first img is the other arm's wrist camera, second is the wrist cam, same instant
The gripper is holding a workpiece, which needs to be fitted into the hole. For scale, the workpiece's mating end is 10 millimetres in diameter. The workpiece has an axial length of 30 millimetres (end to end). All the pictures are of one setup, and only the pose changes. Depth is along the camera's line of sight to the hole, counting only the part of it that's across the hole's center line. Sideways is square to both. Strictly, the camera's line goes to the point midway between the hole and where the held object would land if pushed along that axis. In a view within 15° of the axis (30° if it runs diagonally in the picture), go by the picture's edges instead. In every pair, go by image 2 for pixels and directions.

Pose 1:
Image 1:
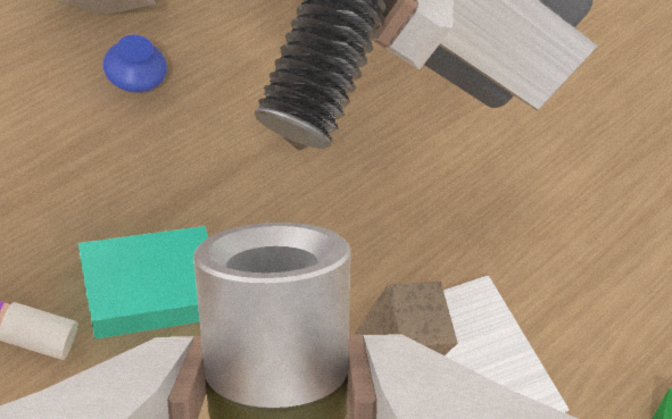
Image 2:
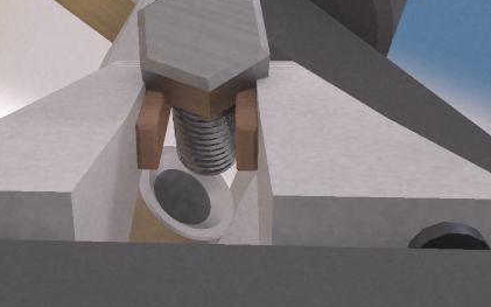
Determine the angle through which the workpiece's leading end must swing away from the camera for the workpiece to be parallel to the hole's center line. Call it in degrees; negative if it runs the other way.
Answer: -28
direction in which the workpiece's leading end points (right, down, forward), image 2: [0.06, 0.58, 0.81]

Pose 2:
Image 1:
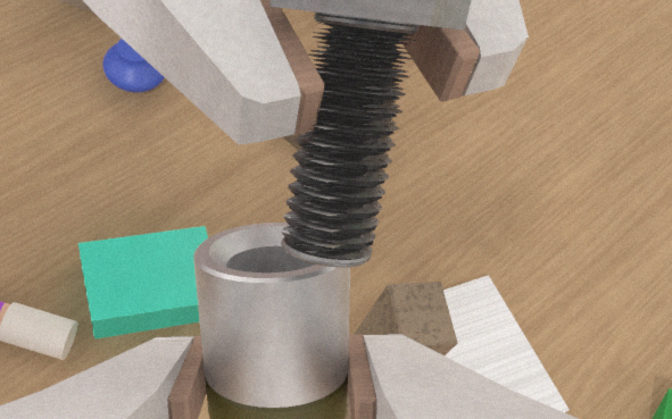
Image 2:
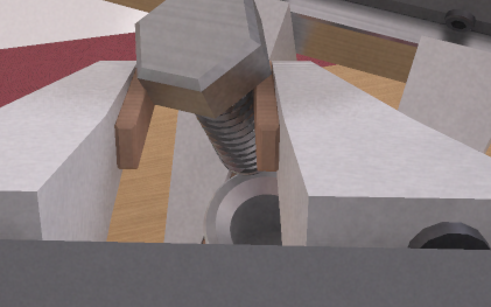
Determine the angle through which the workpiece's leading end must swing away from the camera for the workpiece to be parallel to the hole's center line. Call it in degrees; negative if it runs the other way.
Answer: +1
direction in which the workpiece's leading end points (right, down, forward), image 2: [0.31, 0.57, 0.76]

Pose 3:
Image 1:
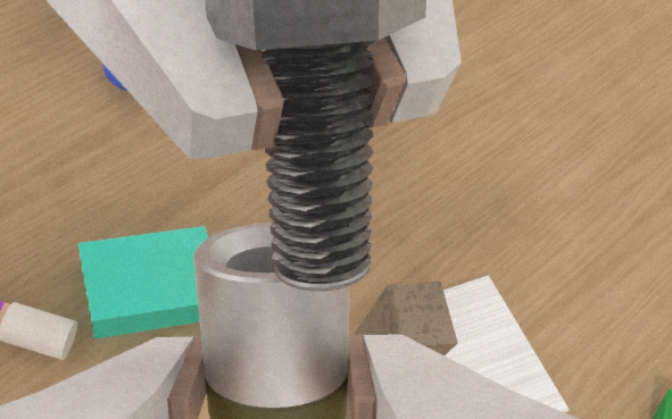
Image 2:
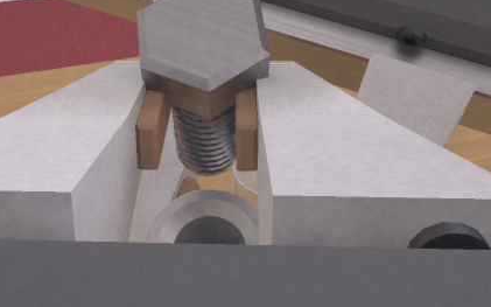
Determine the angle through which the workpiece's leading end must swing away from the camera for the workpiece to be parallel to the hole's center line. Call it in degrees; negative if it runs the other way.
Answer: +3
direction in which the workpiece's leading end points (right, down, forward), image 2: [0.06, 0.58, 0.81]

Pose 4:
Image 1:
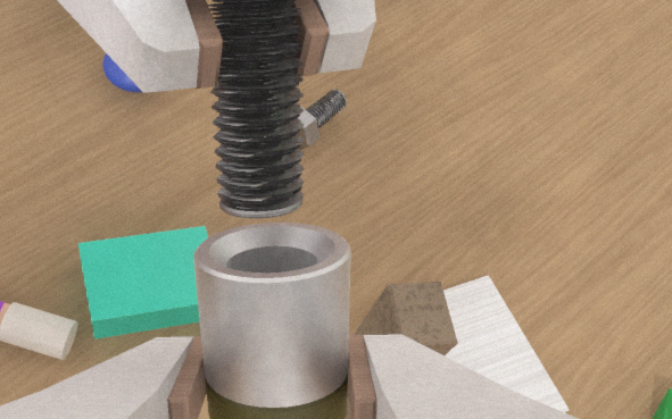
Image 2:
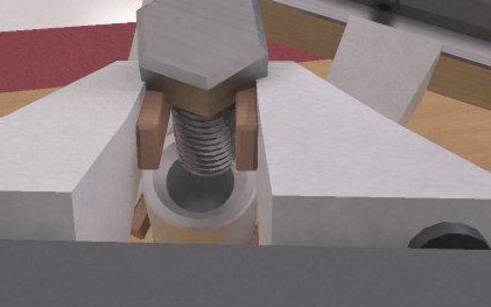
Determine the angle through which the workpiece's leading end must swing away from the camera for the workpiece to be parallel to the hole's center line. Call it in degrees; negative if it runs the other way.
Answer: +1
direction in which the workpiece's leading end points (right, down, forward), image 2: [0.06, 0.59, 0.81]
